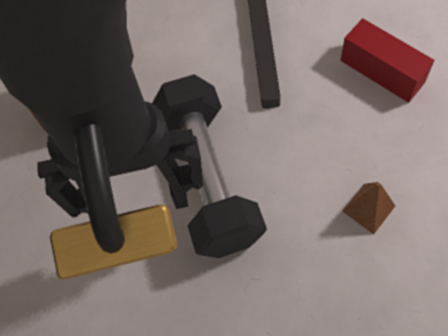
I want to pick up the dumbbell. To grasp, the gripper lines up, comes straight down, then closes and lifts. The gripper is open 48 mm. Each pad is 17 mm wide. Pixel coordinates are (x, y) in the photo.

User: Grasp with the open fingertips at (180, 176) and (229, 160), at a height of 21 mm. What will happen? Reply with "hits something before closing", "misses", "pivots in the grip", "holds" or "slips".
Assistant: holds
